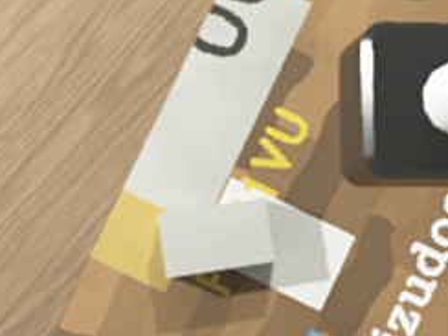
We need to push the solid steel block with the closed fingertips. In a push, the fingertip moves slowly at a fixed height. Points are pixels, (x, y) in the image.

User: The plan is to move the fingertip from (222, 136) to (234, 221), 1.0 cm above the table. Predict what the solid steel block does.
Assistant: It slides, and turns clockwise by about 30° (seen from above).
